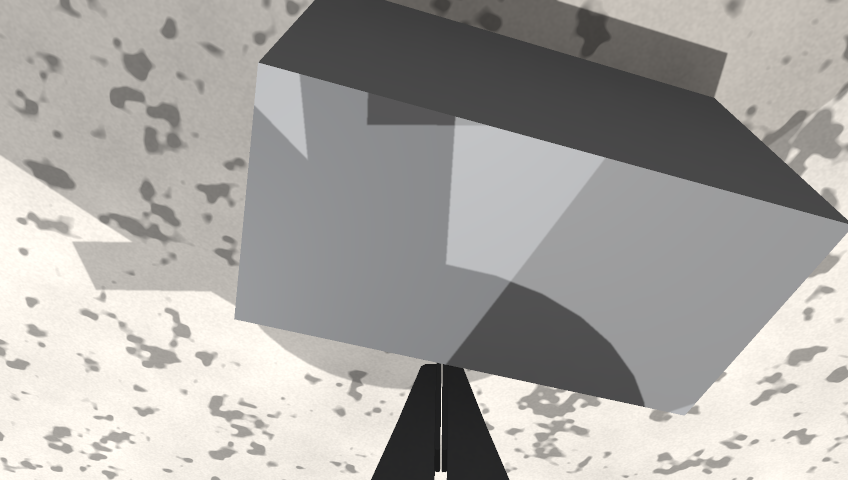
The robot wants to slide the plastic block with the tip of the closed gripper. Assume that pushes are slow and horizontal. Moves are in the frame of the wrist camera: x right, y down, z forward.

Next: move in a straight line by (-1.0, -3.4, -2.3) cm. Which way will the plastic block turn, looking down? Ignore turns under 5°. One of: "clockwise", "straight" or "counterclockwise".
clockwise

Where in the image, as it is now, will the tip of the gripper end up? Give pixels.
(377, 185)

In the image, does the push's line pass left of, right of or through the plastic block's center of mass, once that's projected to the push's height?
Left of it

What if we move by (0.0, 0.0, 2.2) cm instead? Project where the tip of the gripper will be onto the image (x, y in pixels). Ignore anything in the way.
(438, 350)

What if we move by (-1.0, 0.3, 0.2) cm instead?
(391, 389)

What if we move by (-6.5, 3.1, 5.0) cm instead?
(207, 441)
